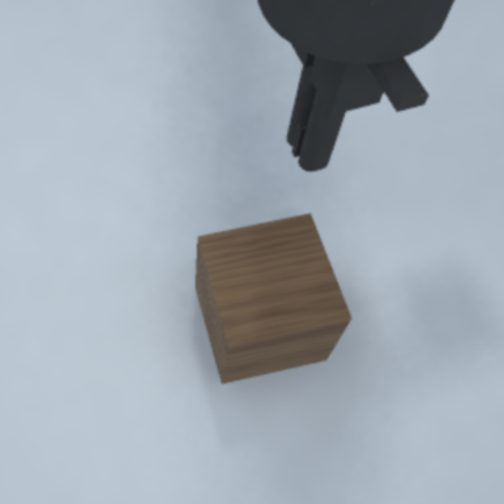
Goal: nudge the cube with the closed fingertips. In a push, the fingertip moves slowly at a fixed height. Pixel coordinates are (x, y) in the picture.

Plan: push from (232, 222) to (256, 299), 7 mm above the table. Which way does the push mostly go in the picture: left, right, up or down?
down

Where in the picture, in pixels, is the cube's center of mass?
(264, 301)

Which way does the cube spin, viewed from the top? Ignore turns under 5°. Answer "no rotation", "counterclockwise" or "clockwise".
no rotation
